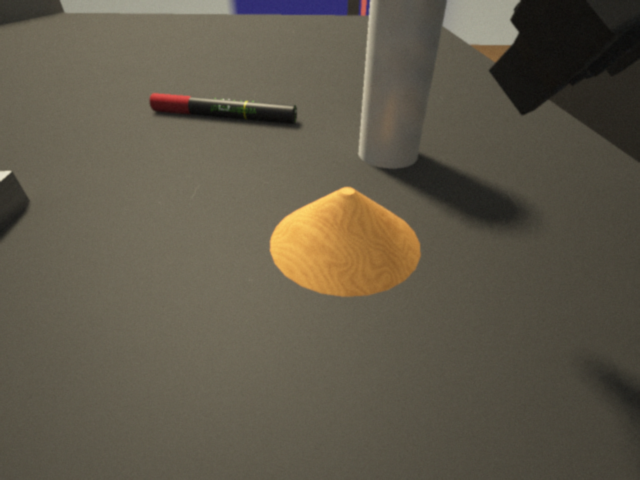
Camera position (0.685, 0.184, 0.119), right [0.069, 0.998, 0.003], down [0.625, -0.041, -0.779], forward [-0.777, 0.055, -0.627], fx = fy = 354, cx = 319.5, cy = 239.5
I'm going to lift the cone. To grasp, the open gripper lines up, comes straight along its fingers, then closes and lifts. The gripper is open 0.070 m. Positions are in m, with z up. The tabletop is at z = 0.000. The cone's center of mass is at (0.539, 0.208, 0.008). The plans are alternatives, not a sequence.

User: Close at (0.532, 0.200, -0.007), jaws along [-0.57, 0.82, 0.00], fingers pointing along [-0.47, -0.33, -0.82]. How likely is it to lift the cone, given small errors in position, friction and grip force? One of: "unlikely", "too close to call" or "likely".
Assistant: unlikely

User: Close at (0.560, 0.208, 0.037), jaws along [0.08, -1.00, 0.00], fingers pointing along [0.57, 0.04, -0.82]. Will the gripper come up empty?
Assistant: Yes.
